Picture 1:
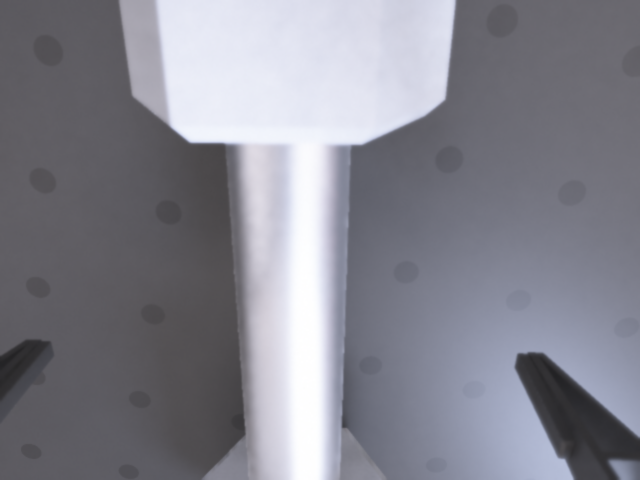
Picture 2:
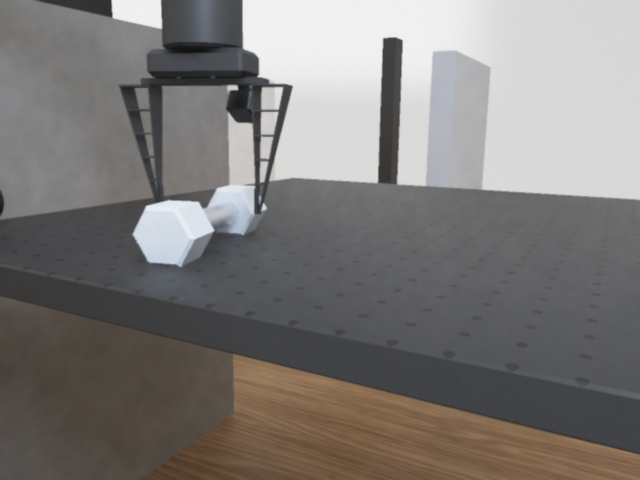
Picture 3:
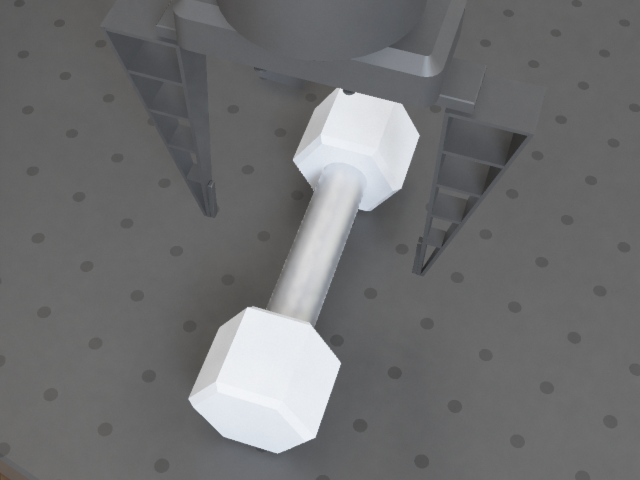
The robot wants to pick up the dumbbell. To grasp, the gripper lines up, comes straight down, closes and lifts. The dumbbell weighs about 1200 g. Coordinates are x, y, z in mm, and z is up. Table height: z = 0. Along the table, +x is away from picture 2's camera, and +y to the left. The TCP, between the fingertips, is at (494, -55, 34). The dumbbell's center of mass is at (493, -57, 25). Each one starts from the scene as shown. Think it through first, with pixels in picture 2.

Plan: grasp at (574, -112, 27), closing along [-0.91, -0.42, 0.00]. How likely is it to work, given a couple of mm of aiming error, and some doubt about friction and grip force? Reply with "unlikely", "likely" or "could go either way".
Open fingertips: (257, 202) and (287, 213)
Their height above the table: 27 mm
Way in: clear.
Between the pads: nothing. They close 4 mm to the side of it.
Answer: unlikely

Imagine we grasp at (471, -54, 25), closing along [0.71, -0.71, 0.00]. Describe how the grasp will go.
Open fingertips: (155, 230) and (243, 218)
Their height above the table: 25 mm
Way in: a finger hits the dumbbell at (155, 215).
Answer: A finger hits the dumbbell on the way in.
